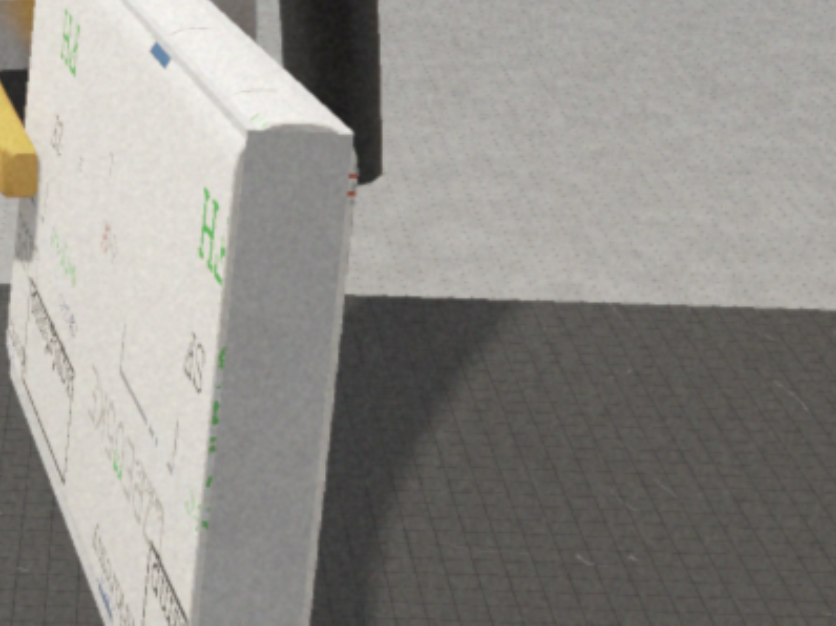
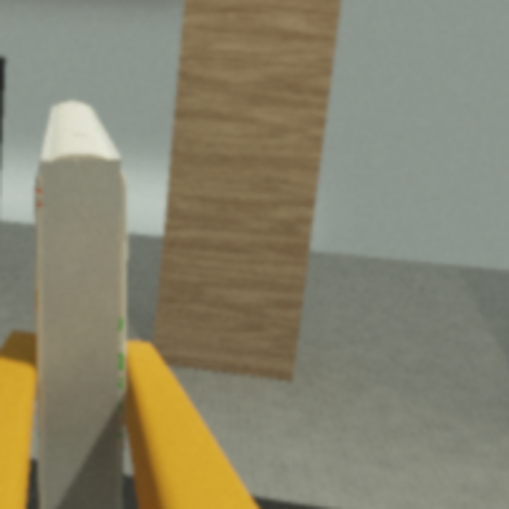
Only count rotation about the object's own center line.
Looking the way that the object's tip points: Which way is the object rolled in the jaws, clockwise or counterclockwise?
Counterclockwise
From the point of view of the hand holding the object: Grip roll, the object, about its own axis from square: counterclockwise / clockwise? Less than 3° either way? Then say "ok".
Counterclockwise
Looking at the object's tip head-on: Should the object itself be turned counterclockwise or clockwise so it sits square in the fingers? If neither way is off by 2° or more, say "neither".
Counterclockwise
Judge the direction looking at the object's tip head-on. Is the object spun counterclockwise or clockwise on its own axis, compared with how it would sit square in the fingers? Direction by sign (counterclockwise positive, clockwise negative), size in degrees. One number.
-5
